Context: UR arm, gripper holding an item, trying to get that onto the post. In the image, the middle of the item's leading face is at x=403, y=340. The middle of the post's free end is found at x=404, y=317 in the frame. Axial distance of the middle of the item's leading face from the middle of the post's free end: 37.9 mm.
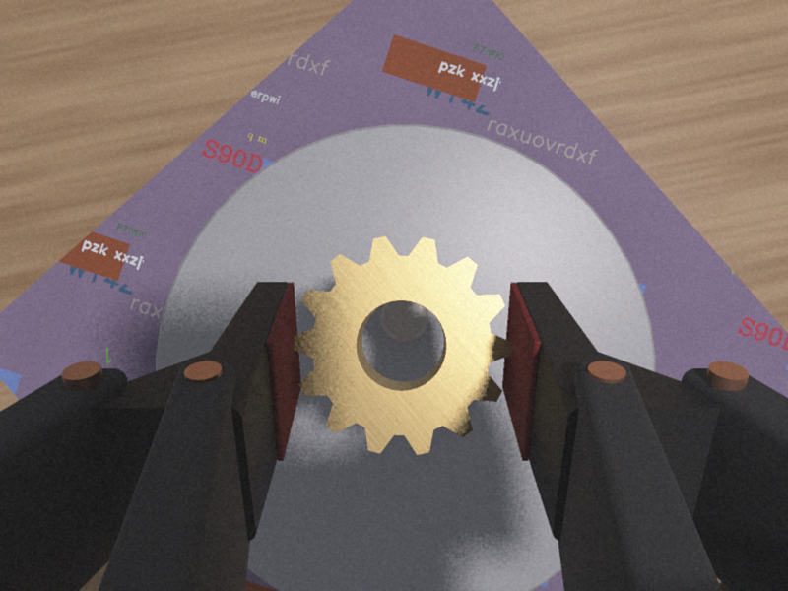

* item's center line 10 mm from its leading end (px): x=401, y=344
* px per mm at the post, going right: 4.0
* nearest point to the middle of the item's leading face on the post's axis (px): x=407, y=322
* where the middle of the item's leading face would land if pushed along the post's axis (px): x=401, y=331
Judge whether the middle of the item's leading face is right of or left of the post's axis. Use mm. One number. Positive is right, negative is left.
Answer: -0.8
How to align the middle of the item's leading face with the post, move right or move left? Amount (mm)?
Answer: right, 0.8 mm
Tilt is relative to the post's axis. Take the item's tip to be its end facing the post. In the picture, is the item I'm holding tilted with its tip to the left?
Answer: No
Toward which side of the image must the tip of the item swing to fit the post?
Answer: Left
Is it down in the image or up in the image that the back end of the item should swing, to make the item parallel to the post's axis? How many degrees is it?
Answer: 0°
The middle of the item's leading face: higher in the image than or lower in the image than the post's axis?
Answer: lower
